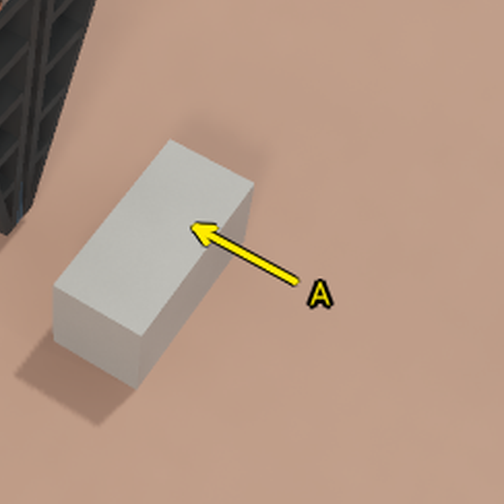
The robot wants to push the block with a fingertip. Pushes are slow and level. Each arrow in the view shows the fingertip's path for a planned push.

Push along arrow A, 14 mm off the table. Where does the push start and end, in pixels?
From (295, 281) to (195, 227)

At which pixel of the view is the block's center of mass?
(153, 262)

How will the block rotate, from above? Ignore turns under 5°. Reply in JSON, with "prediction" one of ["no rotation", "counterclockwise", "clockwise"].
{"prediction": "counterclockwise"}
